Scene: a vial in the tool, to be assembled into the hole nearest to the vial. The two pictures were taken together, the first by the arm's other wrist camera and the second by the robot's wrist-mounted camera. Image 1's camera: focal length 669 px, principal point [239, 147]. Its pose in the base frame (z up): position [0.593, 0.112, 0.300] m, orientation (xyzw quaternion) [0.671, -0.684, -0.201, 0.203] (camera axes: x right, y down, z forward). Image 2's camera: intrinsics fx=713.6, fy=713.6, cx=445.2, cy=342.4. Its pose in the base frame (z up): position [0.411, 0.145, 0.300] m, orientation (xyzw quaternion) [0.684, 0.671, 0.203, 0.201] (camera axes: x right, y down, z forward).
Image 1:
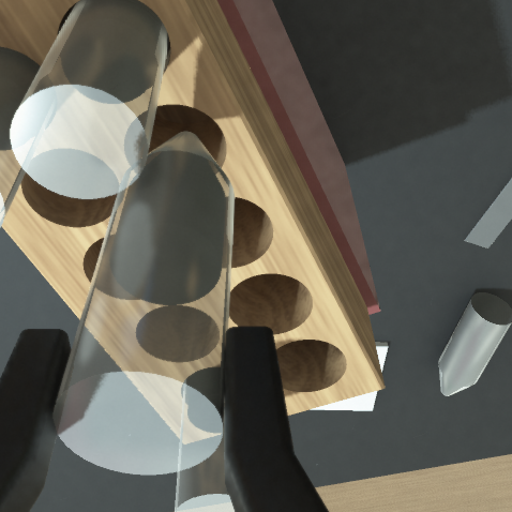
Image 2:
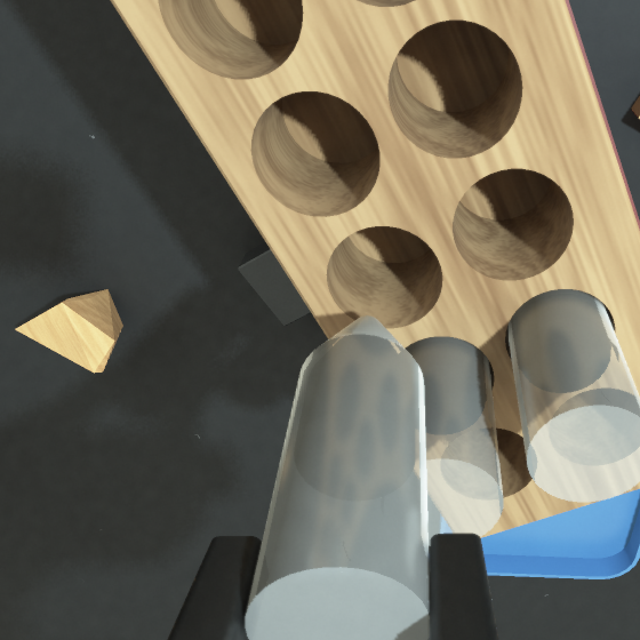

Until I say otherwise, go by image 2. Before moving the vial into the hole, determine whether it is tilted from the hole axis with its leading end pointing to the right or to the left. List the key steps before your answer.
Leading end at [367, 327]
50 mm back along its center line: [353, 474]
If it were straight, that would be at [344, 474]
The difference has a component of 9.1 px to the right
At about 5.59 px/mm, that's 9.1 / 5.59 = 1.6 mm
Its rear end leans asin(1.6 / 50) = 2° that way, so its leading end points to the left
Answer: Left
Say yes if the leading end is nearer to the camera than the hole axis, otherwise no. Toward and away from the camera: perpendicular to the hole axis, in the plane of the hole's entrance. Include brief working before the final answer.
Image 2: leading end at [367, 327], hole at [384, 279]
Image 1: leading end at [186, 142], hole at [175, 148]
Let g be the gap along the axis, d the offset away from image 2's camera, and s the offset to the right in image 2
s ≈ -2.4 mm
In image 2 it looks 11.8 mm out along the axis: 0.48 g + 0.88 d + 0.01 s = 11.8
In image 1 it looks -2.1 mm out along the axis: 0.55 g - 0.83 d - 0.01 s = -2.1
Solving: g = 9.0 mm, d = 8.5 mm
Answer: No
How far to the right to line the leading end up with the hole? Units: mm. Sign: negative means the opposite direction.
+2.4
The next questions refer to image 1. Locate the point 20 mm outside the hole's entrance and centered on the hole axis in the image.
[169, 192]
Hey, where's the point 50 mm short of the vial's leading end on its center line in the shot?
[162, 281]
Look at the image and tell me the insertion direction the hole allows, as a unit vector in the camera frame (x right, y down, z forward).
[-0.01, -0.55, 0.84]
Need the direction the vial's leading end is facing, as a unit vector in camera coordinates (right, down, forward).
[0.03, -0.55, 0.84]
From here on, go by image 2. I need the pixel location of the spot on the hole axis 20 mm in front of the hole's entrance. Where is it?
[379, 322]
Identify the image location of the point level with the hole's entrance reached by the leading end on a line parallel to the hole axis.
[370, 308]
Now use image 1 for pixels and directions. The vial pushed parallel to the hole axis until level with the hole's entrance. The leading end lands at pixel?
[188, 123]
